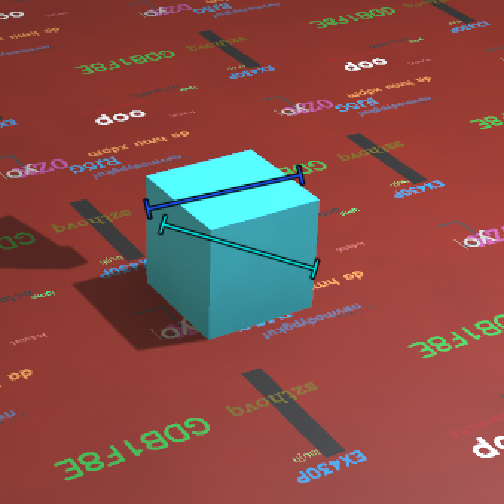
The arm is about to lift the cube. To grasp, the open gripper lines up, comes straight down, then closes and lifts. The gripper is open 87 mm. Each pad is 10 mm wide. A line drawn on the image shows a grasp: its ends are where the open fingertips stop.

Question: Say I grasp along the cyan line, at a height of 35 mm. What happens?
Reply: A finger hits the cube on the way in.
